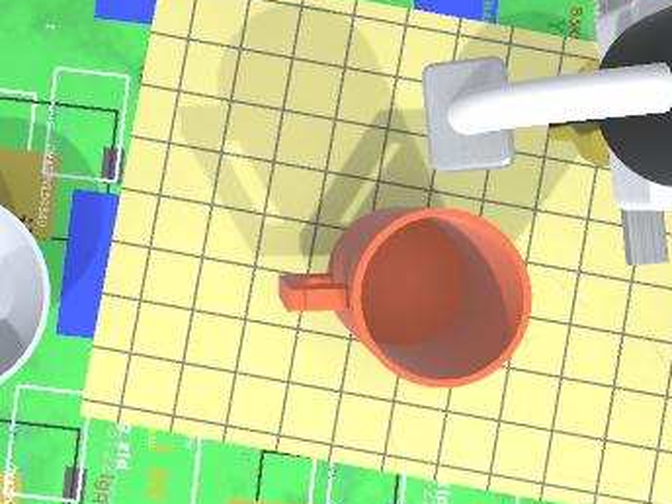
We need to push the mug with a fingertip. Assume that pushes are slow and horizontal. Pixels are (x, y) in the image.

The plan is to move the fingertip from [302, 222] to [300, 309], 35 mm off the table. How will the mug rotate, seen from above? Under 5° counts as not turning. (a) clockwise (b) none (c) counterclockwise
c
